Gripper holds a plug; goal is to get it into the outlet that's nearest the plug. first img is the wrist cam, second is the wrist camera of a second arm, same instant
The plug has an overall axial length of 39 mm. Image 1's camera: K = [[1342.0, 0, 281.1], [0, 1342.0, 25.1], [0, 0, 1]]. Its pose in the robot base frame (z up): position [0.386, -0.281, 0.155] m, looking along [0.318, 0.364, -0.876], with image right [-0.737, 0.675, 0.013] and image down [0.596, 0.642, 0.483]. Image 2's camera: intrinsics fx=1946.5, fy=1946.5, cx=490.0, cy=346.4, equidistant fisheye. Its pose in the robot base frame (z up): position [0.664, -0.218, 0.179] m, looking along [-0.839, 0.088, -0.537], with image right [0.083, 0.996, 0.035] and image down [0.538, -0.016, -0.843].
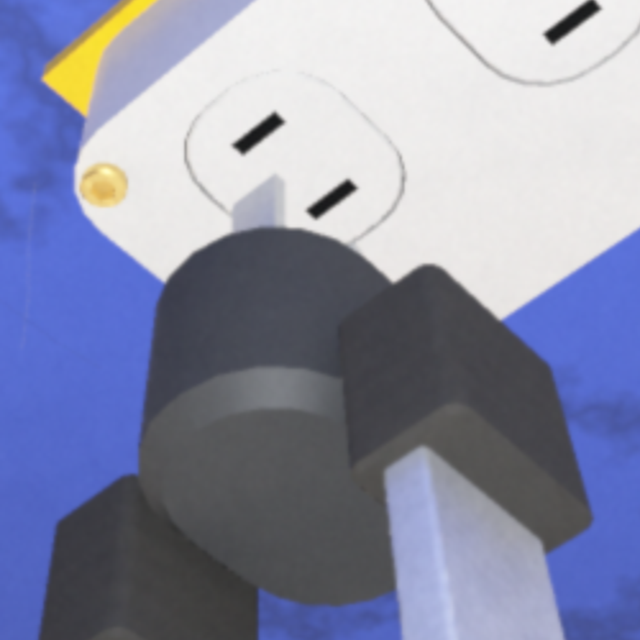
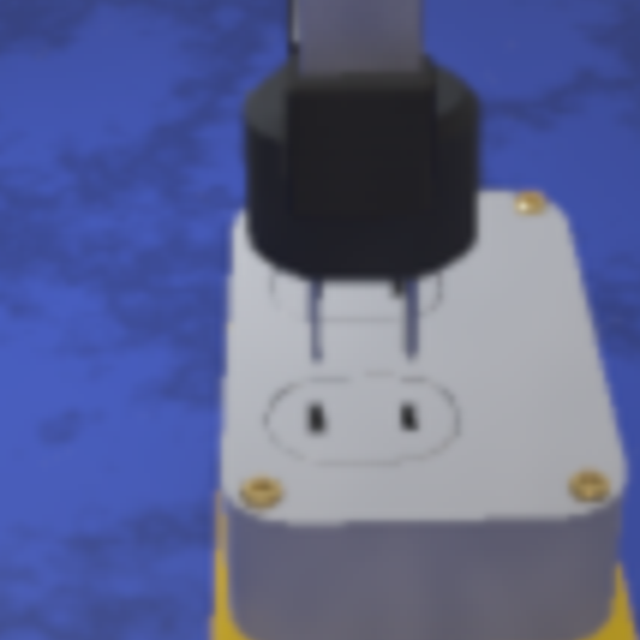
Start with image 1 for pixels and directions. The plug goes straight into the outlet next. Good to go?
Yes. It's lined up and straight, so push it straight in.
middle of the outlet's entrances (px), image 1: (295, 167)
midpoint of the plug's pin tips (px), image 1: (298, 225)
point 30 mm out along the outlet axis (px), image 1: (302, 344)
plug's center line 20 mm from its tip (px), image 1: (300, 354)
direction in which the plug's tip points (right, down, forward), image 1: [0.00, -0.49, 0.87]
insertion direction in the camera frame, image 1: [-0.01, -0.48, 0.88]
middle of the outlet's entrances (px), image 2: (362, 417)
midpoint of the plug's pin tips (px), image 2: (363, 349)
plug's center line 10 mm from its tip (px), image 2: (362, 286)
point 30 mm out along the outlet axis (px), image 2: (362, 226)
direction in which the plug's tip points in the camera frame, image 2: [-0.03, 0.83, 0.55]
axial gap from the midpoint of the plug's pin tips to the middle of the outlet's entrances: 1.1 cm
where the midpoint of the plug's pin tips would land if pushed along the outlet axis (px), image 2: (363, 417)
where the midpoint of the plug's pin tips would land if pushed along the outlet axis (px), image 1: (295, 167)
